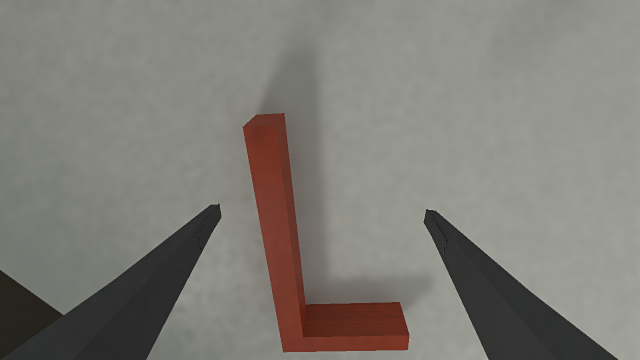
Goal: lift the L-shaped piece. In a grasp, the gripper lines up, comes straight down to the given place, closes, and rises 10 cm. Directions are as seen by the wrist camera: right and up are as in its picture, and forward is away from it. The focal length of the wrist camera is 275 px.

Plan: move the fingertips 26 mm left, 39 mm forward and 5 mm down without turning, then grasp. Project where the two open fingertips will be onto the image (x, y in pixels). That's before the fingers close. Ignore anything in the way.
[201, 211] and [355, 215]

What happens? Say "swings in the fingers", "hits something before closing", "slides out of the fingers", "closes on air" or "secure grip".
secure grip

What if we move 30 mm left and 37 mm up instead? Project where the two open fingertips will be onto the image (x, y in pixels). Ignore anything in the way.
[153, 128] and [356, 133]

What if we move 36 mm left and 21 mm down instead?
[140, 256] and [343, 262]

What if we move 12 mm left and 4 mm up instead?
[194, 201] and [398, 206]

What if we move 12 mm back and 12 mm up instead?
[210, 184] and [435, 190]

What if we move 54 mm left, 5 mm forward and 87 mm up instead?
[108, 22] and [303, 26]

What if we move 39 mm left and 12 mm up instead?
[133, 184] and [336, 189]

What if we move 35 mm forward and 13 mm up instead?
[243, 181] and [402, 185]
